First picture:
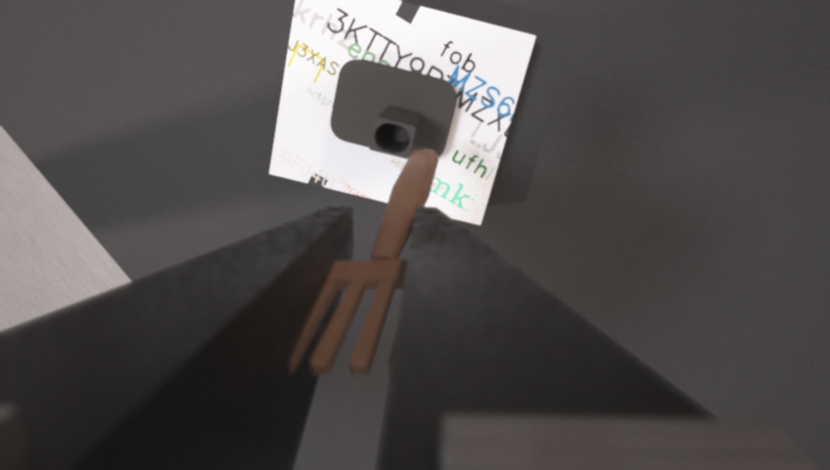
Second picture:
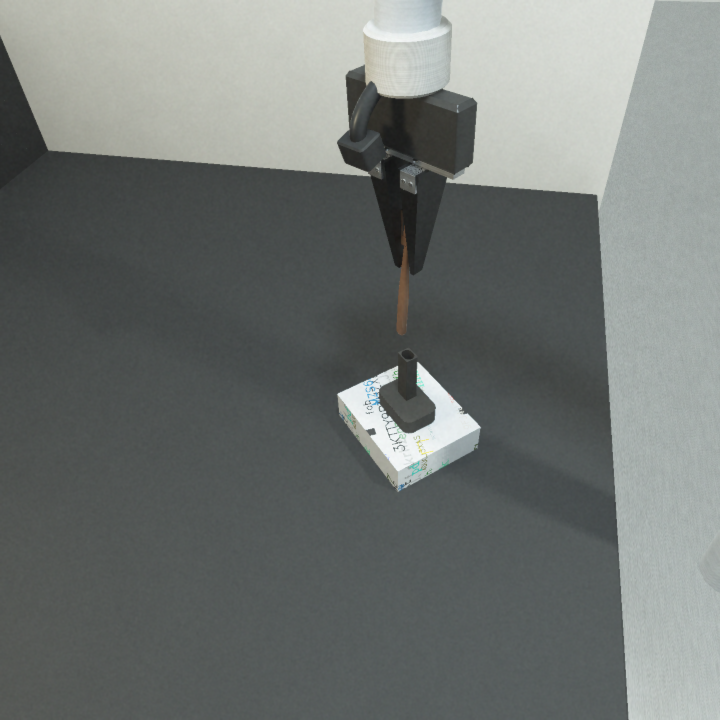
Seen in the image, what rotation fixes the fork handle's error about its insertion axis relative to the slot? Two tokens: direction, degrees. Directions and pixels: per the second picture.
clockwise 16
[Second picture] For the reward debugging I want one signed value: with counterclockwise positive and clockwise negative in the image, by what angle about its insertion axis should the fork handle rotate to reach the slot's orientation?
-16°
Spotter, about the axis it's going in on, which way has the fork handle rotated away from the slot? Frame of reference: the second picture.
Counterclockwise
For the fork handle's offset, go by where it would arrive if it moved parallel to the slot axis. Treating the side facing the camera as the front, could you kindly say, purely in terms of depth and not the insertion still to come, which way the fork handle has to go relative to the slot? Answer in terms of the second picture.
Toward the front
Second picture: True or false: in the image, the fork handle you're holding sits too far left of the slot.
True
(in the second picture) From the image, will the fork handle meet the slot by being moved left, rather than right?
No
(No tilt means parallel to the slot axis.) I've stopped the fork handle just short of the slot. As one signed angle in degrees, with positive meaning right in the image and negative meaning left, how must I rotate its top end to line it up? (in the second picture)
-2°
